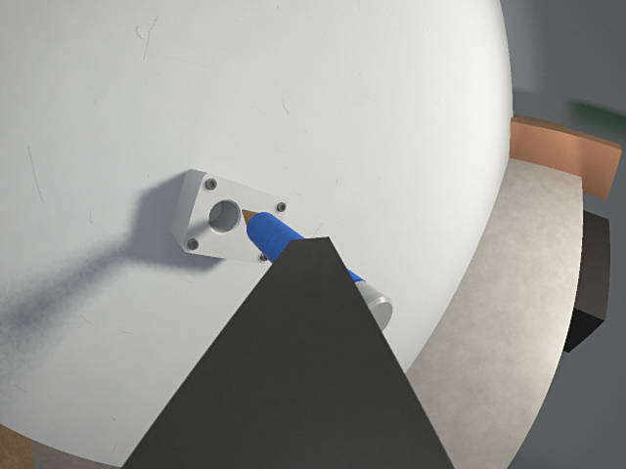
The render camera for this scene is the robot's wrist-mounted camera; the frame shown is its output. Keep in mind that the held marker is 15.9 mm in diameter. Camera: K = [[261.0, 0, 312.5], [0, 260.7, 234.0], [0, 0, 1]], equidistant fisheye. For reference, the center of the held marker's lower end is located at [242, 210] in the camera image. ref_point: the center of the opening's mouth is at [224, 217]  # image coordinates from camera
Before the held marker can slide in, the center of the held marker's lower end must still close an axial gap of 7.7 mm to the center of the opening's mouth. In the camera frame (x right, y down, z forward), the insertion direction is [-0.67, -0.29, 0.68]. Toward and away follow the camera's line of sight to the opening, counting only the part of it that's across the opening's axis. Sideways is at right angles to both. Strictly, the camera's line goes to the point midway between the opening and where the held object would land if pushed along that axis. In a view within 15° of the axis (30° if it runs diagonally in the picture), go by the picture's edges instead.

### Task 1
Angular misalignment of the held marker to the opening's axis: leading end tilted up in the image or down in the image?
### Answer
up
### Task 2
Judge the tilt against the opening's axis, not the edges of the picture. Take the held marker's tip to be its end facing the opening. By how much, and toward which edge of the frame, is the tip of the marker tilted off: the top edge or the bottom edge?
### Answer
7° toward the top edge
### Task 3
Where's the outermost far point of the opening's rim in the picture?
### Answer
[237, 223]
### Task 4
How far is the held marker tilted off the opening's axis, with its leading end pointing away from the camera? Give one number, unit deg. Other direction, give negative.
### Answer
7
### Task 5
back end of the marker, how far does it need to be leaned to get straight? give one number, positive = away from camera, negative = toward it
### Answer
+7°
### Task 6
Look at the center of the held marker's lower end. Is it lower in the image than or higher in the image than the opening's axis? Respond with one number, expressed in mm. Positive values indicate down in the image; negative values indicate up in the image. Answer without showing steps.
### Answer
-8
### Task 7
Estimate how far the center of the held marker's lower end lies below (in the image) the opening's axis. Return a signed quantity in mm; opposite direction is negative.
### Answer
-8
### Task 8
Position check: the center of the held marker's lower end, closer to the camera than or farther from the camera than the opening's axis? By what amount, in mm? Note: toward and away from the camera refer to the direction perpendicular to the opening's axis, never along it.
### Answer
farther, 4 mm
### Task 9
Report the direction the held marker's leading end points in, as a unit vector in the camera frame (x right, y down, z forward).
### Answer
[-0.53, -0.35, 0.77]
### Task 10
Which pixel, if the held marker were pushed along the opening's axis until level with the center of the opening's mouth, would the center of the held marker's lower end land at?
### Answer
[237, 207]
